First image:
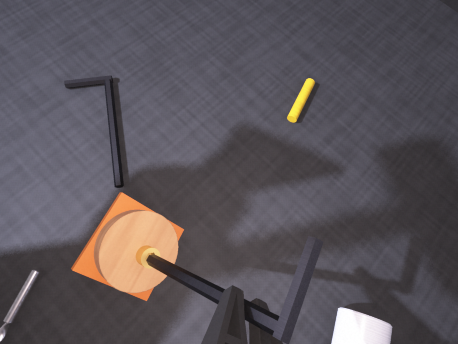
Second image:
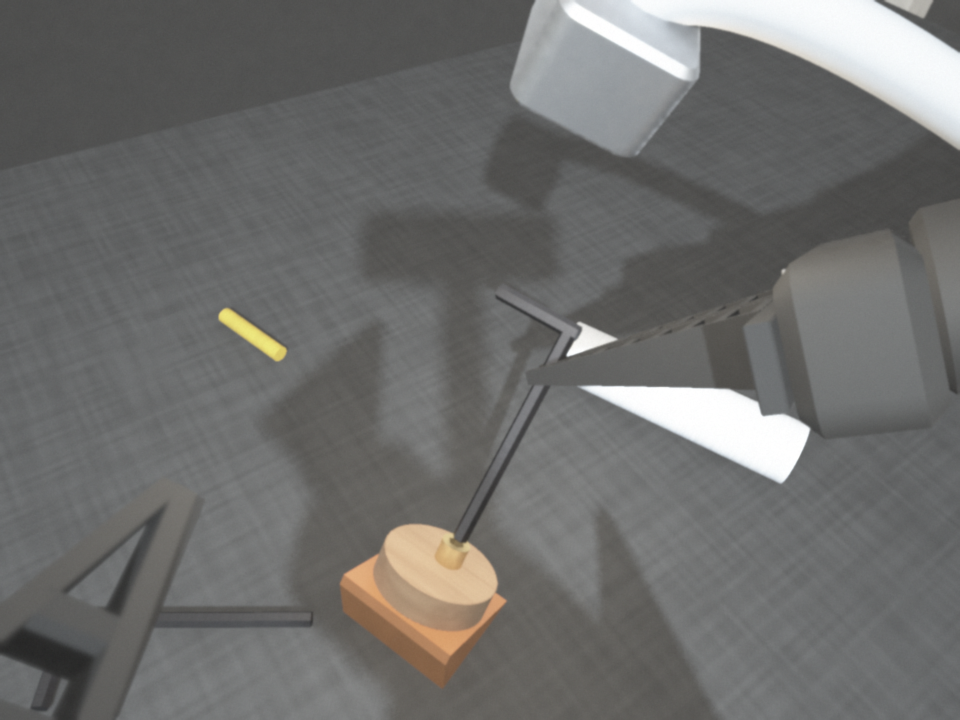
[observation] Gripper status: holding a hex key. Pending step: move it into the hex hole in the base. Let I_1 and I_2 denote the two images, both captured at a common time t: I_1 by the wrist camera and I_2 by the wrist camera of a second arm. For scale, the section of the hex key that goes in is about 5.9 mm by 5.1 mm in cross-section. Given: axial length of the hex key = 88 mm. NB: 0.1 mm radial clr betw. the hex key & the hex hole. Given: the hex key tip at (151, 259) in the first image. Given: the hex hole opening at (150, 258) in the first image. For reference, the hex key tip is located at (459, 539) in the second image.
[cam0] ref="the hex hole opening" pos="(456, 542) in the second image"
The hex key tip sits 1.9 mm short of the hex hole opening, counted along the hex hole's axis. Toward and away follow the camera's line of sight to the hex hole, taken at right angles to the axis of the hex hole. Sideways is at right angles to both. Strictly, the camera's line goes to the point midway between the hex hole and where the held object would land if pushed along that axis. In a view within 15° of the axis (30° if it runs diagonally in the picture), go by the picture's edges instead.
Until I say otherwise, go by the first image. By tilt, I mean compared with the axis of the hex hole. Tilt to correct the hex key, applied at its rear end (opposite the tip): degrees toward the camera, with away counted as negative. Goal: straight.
7.5°
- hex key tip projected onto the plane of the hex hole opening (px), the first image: (149, 258)
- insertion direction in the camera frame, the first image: [-0.59, 0.05, 0.81]
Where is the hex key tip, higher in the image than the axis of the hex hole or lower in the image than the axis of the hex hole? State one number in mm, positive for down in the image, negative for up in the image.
0.5
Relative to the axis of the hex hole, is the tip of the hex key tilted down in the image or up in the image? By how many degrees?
0.4° up
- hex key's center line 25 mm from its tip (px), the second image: (491, 479)
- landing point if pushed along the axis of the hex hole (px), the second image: (457, 543)
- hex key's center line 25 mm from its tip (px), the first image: (177, 273)
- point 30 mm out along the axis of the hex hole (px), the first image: (176, 271)
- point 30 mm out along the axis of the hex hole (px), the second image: (489, 472)
